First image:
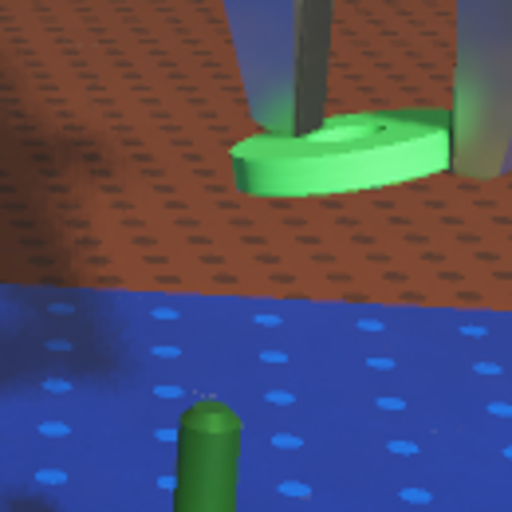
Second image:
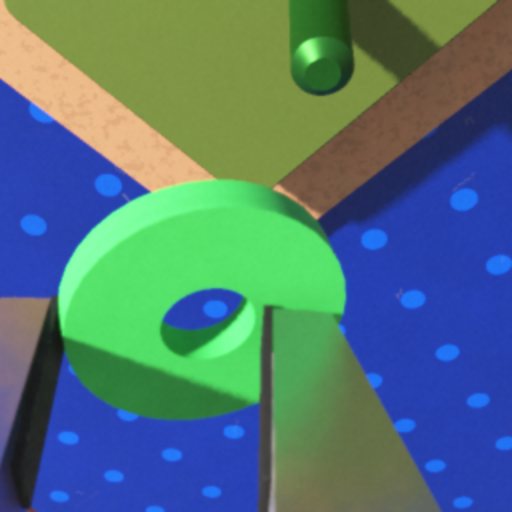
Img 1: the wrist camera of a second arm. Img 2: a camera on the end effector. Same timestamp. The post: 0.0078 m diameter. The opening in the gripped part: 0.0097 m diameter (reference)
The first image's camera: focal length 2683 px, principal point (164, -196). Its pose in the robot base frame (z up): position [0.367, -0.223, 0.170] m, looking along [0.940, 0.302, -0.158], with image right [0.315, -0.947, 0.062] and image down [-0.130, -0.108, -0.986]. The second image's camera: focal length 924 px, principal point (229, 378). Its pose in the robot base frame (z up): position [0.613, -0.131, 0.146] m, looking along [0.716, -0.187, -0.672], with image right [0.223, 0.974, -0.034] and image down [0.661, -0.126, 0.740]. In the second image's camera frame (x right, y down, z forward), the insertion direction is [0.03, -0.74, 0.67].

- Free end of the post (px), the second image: (322, 74)
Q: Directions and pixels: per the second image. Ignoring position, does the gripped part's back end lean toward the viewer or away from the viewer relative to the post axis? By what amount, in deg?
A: 0 degrees
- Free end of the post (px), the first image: (211, 406)
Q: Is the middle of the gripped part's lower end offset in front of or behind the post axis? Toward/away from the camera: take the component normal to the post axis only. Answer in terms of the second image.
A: Behind
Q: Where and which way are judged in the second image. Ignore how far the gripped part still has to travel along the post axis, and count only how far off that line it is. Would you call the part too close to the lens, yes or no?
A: No
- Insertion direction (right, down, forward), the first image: [-0.06, 0.99, 0.16]
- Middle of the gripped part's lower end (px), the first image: (352, 169)
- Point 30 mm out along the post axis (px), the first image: (227, 173)
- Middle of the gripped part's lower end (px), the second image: (198, 295)
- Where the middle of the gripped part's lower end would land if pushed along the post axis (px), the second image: (212, 125)
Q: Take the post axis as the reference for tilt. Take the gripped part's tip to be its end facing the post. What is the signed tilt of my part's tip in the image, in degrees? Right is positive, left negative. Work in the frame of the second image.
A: -15°
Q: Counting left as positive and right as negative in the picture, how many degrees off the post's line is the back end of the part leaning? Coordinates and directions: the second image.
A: -15°
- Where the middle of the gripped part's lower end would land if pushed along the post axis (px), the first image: (333, 416)
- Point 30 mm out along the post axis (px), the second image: (333, 232)
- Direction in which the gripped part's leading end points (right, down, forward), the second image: [-0.22, -0.72, 0.66]
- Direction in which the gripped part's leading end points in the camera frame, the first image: [0.16, 0.99, 0.03]
